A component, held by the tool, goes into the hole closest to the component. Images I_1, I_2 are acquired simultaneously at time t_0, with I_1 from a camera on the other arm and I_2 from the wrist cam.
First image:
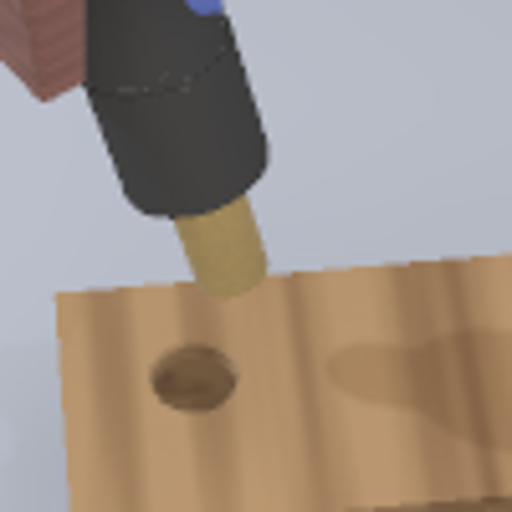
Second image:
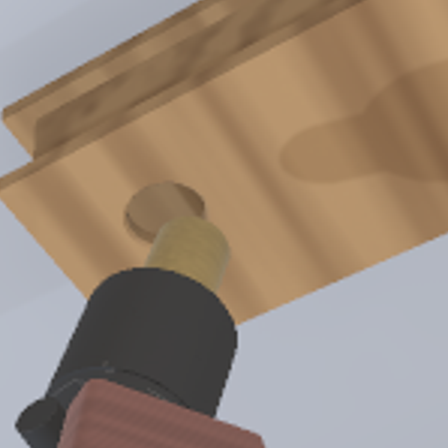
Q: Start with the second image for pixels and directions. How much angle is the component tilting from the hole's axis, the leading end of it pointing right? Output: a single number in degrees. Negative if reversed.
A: 16
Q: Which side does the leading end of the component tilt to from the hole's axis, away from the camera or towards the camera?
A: Away
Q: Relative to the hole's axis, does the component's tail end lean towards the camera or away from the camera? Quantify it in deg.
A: Towards, 4 degrees
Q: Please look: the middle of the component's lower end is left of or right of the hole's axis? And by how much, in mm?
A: Right, 3 mm
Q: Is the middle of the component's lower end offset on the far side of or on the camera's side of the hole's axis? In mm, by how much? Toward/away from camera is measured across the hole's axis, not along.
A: Camera's side, 5 mm
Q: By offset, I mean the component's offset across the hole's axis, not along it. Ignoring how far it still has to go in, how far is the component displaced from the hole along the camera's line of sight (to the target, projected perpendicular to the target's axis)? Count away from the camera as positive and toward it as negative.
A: -5 mm
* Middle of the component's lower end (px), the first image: (232, 273)
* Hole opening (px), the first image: (195, 376)
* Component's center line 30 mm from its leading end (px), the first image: (147, 27)
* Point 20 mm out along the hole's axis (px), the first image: (184, 250)
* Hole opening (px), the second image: (166, 217)
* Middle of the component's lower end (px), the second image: (193, 246)
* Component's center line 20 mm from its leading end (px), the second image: (143, 373)
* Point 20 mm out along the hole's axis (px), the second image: (173, 341)
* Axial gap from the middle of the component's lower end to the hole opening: 12 mm
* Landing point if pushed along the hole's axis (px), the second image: (188, 176)
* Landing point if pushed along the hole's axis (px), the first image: (236, 345)
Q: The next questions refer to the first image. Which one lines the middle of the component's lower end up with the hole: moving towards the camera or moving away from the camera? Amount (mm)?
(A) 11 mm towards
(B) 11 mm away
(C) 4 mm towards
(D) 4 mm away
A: C
